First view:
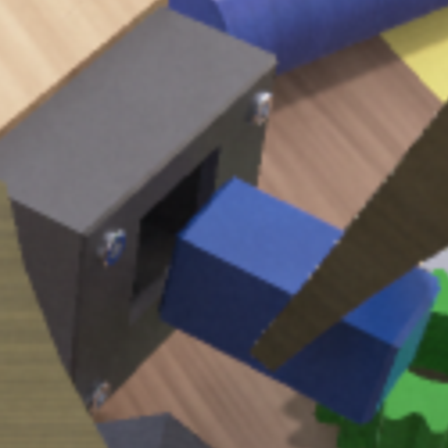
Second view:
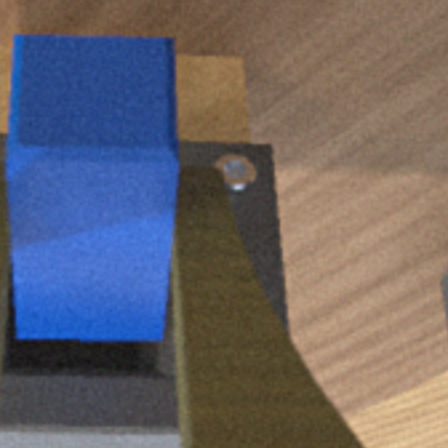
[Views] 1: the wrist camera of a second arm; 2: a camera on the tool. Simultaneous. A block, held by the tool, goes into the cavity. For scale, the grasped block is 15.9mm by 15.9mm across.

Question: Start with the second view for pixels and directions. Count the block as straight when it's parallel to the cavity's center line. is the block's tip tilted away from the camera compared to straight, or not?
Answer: no
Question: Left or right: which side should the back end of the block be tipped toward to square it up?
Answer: Right
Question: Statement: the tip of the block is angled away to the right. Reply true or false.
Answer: true
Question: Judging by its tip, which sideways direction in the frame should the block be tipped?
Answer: Left
